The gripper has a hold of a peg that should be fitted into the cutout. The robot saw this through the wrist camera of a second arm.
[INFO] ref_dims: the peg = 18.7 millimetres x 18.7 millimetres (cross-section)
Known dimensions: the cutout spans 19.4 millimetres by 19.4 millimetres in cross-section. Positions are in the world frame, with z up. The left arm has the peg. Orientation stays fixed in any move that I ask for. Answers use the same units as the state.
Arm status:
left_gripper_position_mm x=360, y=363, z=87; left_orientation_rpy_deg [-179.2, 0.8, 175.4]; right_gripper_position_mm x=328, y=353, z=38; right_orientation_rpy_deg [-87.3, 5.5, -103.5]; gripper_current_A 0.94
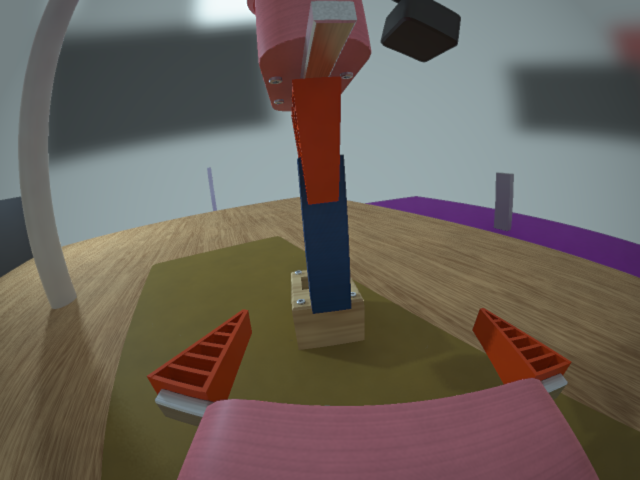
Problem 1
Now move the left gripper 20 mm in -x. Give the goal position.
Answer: x=340, y=363, z=87
